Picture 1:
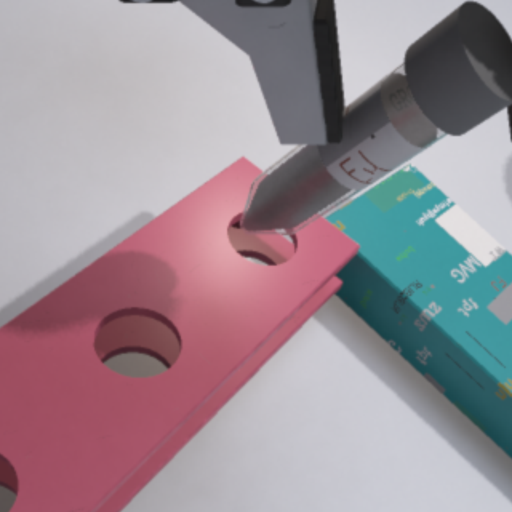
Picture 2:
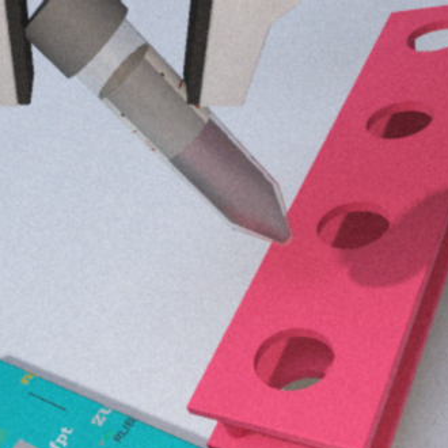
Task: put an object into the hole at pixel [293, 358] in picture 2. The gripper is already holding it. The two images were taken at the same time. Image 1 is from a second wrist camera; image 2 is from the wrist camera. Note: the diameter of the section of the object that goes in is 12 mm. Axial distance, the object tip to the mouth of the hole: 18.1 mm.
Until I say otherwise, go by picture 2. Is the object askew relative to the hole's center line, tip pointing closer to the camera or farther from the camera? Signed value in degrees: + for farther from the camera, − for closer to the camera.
-8
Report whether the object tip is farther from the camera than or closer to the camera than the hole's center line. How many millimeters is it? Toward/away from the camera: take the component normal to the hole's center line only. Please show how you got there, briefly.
Picture 2: tip at (287, 240), hole at (293, 358)
Picture 1: tip at (246, 226), hole at (263, 237)
Let g be the gap along the axis, d the offset away from picture 2's camera, and s the offset to the right in picture 2
s ≈ 5.1 mm
In picture 2 it looks 22.3 mm out along the axis: 0.63 g + 0.78 d - 0.02 s = 22.3
In picture 1 it looks 0.9 mm out along the axis: 0.66 g - 0.75 d - 0.08 s = 0.9
Solving: g = 18.1 mm, d = 14.1 mm
Answer: farther, 14.1 mm
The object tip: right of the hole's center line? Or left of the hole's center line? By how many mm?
right, 5.1 mm
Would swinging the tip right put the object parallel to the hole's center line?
no
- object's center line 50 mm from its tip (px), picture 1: (431, 95)
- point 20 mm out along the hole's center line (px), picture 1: (281, 175)
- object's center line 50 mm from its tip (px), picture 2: (103, 51)
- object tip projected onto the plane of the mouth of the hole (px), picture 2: (303, 301)
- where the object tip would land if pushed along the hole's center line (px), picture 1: (231, 281)
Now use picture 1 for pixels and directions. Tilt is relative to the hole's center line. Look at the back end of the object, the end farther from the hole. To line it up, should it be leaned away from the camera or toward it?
Away
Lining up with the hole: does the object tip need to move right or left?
right
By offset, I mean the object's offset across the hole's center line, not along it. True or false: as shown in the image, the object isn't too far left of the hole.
False
